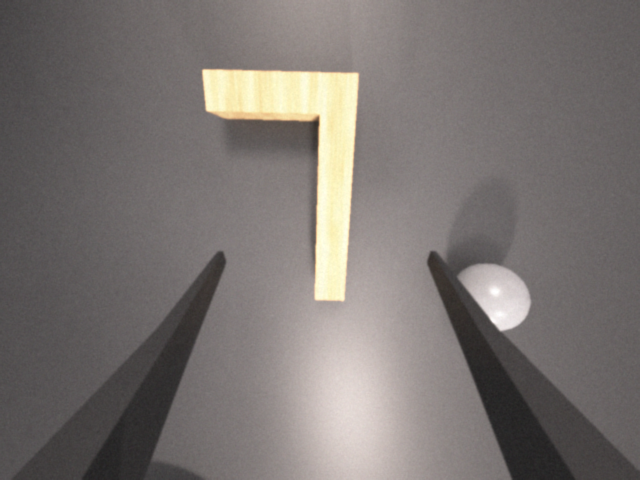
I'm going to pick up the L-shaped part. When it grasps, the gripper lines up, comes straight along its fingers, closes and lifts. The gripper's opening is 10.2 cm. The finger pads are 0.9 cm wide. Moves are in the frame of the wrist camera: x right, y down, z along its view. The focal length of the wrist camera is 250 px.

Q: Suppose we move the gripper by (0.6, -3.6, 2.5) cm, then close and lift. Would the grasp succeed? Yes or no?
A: Yes

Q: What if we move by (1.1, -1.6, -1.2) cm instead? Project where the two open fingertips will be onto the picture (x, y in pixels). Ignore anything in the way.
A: (238, 223) and (463, 222)

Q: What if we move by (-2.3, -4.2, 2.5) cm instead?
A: (203, 184) and (371, 183)
